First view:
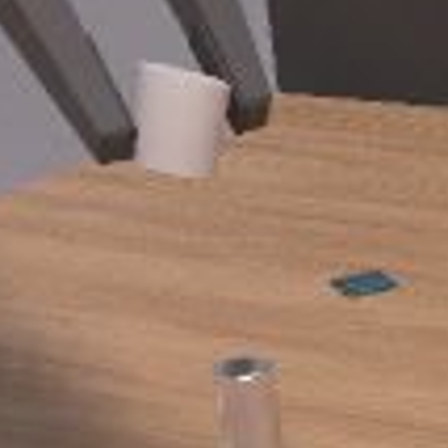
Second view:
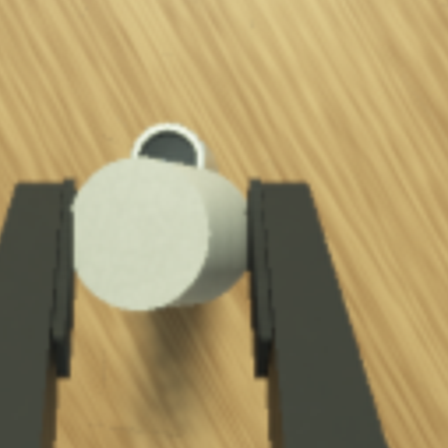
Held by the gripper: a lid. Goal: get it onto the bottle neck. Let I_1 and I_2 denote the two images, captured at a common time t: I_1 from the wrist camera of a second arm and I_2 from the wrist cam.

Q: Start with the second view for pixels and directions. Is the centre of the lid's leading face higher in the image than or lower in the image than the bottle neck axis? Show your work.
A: Lower end at (190, 236), bottle neck at (167, 159)
Gap along the axis ≈ 32.9 mm
Pushed straight on, it lands at (192, 236)
Its miss has a component of 76.2 px toward the bottom of the picture
Scale that way ≈ 7.03 px/mm
Offset = 76.2 / 7.03 = 10.8 mm
Answer: lower

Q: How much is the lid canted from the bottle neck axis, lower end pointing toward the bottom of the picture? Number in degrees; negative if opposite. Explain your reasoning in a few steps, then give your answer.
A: Lower end at (190, 236)
10 mm back along its center line: (157, 234)
If it were straight, that would be at (189, 236)
The difference has a component of 1.4 px toward the top of the picture
At about 9.56 px/mm, that's 1.4 / 9.56 = 0.1 mm
Its rear end leans asin(0.1 / 10) = 1° that way, so its lower end points toward the bottom of the picture
Answer: 1

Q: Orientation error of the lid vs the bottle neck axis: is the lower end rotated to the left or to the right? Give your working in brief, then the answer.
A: Lower end at (190, 236)
10 mm back along its center line: (157, 234)
If it were straight, that would be at (189, 236)
The difference has a component of 32.5 px to the left
At about 9.61 px/mm, that's 32.5 / 9.61 = 3.4 mm
Its rear end leans asin(3.4 / 10) = 20° that way, so its lower end points to the right
Answer: right

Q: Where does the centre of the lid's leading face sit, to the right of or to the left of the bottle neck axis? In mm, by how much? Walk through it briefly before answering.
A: Lower end at (190, 236), bottle neck at (167, 159)
Gap along the axis ≈ 32.9 mm
Pushed straight on, it lands at (192, 236)
Its miss has a component of 24.7 px to the right
Scale that way ≈ 7.06 px/mm
Offset = 24.7 / 7.06 = 3.5 mm
Answer: right, 3.5 mm
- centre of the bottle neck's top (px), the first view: (241, 366)
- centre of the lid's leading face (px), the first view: (169, 169)
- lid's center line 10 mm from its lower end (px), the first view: (179, 109)
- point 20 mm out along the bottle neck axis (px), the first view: (224, 254)
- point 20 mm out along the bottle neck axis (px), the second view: (163, 149)
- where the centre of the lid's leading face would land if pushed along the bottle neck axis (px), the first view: (200, 353)

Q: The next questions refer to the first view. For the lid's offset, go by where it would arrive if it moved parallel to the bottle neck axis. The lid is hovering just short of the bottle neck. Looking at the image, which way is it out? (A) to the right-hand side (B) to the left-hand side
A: B
